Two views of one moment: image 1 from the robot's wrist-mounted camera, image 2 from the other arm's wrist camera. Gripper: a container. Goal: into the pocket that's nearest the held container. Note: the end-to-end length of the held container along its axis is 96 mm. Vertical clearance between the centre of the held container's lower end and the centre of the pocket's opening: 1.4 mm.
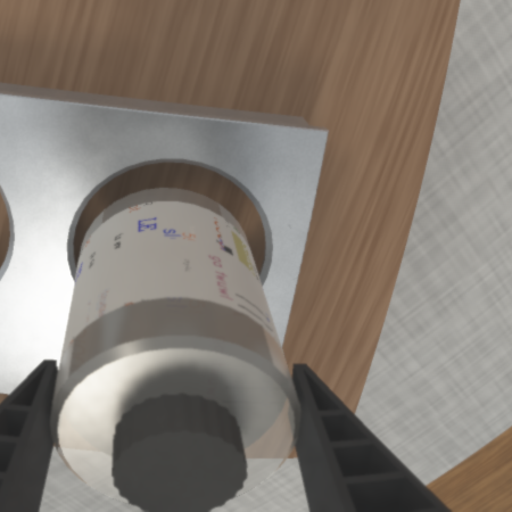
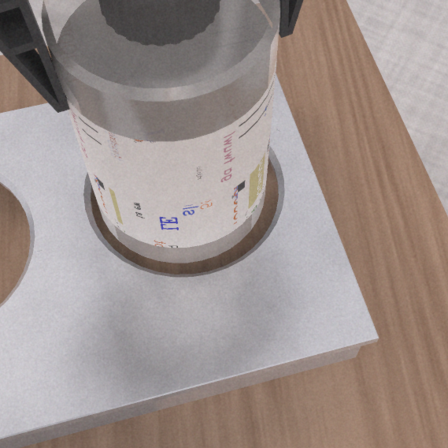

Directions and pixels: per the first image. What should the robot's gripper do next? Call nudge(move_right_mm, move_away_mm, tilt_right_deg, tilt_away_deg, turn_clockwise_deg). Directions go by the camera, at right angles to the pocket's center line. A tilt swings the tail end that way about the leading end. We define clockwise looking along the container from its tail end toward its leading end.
nudge(1.8, -2.3, 0, 0, 0)
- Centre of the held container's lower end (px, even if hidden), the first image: x=165, y=263
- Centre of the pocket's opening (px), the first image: x=170, y=255
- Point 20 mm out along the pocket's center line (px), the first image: x=172, y=285
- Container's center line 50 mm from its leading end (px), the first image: x=170, y=351
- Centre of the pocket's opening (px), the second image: x=184, y=186
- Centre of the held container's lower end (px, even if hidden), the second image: x=182, y=191
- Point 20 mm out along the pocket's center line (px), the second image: x=180, y=153
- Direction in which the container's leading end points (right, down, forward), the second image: [-0.01, 0.42, 0.91]
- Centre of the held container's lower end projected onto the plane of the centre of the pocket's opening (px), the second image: x=182, y=193
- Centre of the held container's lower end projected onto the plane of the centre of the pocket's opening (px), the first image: x=165, y=261
